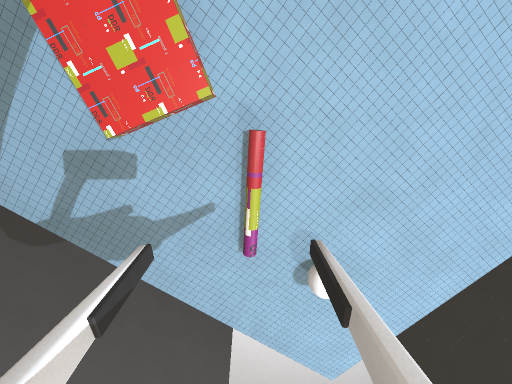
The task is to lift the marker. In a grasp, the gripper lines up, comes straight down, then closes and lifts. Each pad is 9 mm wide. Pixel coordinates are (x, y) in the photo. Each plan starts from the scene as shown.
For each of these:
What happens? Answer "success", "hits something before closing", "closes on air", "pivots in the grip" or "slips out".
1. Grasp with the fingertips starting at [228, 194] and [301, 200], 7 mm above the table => success
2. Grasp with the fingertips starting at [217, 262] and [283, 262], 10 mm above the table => closes on air
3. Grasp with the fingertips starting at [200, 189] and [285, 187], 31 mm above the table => closes on air
